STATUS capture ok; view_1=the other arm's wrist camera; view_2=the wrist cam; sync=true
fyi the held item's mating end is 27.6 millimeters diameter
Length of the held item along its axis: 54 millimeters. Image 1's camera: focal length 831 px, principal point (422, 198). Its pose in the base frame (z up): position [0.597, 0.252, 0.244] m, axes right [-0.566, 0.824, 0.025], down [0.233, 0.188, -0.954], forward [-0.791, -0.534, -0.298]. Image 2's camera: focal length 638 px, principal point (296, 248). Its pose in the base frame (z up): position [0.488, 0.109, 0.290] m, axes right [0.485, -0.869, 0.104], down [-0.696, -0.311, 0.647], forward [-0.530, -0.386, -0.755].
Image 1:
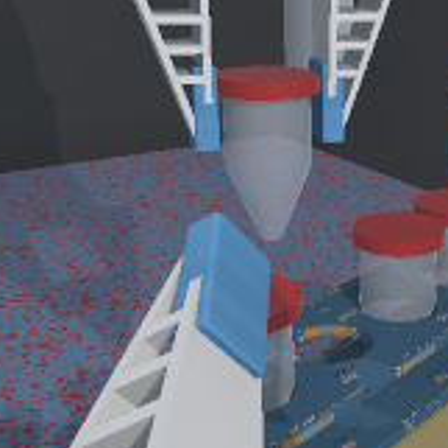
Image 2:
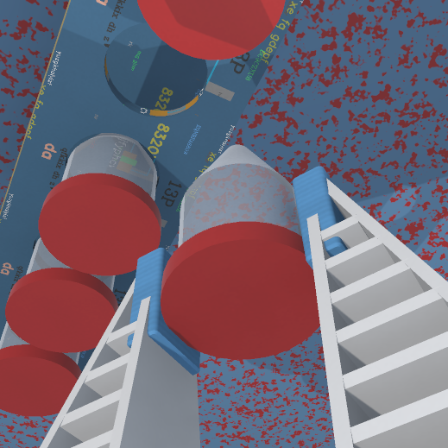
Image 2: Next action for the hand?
Move the held item 22.5 mm left and 6.1 mm towards the camera. Then push it straight in.
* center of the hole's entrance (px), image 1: (330, 342)
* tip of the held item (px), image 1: (271, 237)
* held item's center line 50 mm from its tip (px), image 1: (266, 86)
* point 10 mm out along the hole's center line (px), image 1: (329, 314)
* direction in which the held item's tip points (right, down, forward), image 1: [-0.02, 0.95, 0.30]
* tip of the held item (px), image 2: (237, 156)
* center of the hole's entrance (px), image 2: (156, 72)
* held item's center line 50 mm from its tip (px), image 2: (245, 290)
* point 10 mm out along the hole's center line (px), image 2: (154, 88)
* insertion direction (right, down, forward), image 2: [-0.10, -0.65, 0.76]
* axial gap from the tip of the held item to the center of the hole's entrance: 32.4 mm
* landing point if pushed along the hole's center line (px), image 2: (233, 97)
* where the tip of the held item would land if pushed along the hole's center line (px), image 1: (273, 326)

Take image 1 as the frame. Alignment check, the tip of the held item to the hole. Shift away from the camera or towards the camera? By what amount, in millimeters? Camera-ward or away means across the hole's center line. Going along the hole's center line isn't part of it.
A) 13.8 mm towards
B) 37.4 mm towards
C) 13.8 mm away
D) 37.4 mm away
A

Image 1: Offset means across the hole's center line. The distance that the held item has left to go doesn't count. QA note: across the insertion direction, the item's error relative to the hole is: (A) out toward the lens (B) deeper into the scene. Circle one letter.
B
